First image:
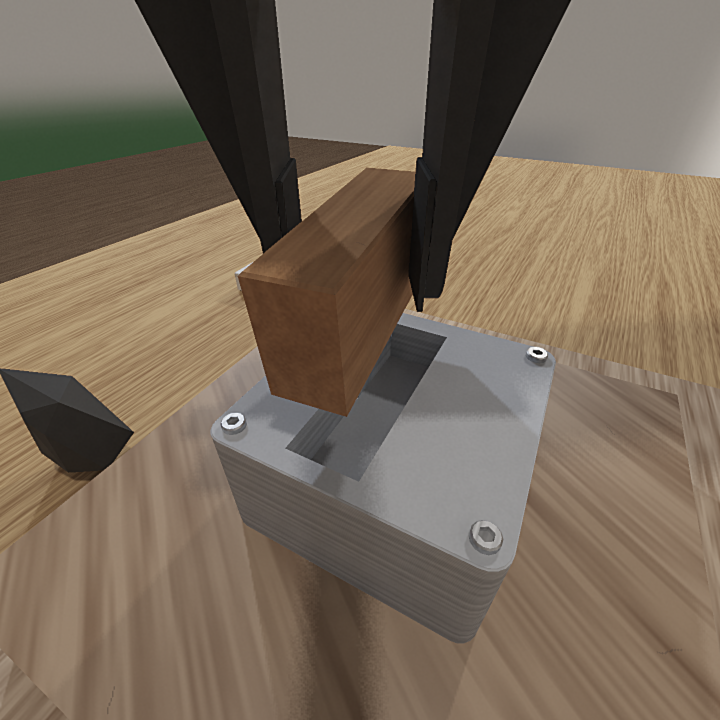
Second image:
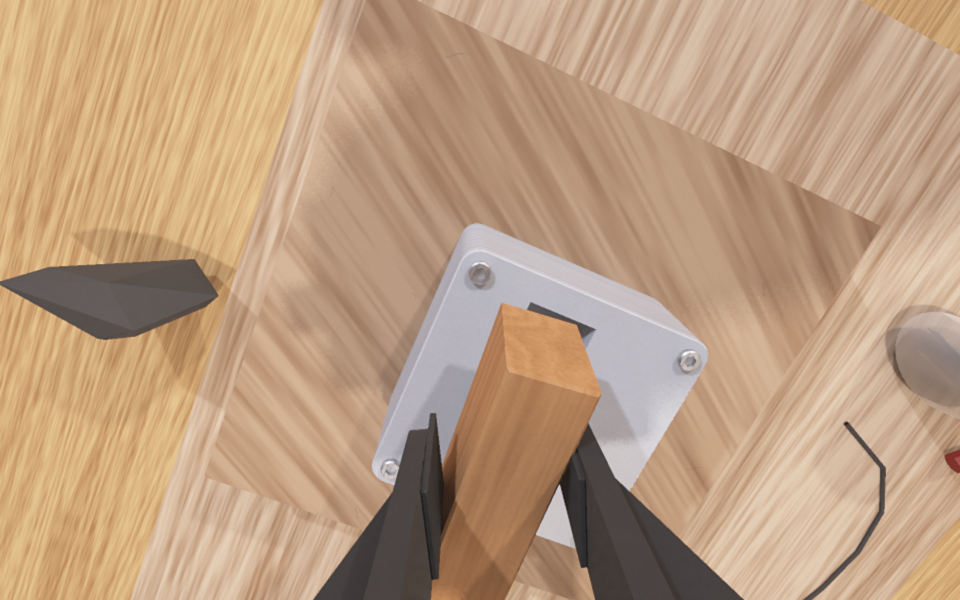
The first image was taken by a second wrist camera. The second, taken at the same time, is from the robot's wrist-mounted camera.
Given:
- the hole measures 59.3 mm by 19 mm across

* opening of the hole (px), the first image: (379, 383)
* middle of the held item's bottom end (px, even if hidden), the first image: (359, 327)
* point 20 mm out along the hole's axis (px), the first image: (381, 321)
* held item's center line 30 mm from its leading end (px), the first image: (354, 213)
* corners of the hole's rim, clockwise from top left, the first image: (391, 322), (447, 337), (358, 481), (284, 448)
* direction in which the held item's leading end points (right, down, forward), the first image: [0.04, 0.74, 0.67]
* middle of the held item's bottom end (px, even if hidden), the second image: (497, 416)
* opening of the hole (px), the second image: (515, 410)
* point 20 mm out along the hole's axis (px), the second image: (522, 452)
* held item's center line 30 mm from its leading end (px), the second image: (501, 505)
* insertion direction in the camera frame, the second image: [-0.02, -0.30, 0.95]
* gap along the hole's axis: 14.0 mm
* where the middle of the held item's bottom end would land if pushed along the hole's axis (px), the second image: (495, 390)
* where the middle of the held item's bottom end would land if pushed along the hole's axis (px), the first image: (360, 368)

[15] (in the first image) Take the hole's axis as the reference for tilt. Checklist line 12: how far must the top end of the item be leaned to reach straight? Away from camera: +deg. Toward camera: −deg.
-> 4°

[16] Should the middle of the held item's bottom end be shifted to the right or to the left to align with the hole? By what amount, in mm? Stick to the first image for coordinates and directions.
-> right, 5.3 mm

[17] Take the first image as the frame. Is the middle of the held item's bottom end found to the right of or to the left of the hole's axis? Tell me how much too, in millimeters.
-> left, 5.3 mm

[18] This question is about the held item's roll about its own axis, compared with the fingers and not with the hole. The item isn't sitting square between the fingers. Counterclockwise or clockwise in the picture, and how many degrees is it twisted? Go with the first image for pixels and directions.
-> Clockwise, 22°

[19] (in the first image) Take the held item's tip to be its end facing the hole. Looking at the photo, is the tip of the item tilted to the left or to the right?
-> To the right.

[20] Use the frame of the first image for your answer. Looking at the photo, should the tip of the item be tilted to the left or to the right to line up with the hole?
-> To the left.

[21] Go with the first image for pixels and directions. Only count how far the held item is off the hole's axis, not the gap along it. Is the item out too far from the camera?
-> Yes

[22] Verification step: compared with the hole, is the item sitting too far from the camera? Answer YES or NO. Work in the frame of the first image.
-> YES

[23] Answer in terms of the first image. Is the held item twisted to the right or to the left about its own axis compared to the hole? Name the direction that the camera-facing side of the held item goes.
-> right

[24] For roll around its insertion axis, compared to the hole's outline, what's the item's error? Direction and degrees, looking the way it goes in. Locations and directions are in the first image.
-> Counterclockwise 6°

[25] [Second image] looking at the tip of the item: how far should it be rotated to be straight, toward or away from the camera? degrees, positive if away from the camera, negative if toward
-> +4°

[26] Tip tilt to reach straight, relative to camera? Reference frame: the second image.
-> 4° away from the camera.
